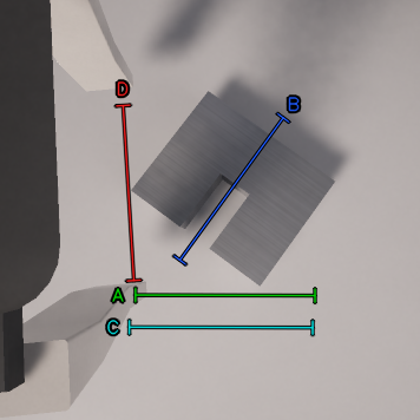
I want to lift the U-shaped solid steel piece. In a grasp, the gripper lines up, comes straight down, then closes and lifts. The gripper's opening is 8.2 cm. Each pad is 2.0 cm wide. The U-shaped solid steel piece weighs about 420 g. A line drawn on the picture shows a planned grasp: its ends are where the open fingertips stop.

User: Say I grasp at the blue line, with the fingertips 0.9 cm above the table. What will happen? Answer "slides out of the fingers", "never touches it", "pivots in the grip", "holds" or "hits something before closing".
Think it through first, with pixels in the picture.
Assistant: Open fingertips: (179, 260) and (283, 117)
Way in: clear.
The fingers overlap it by 0.6 cm from their tips.
Width at the pads: 5.7 cm
Once gripped, the pads press on it head-on.
Weight: about 420 g
Center of mass: (236, 185), 0.3 cm horizontally from the middle of where it's gripped
The pads can hold that.
Answer: holds
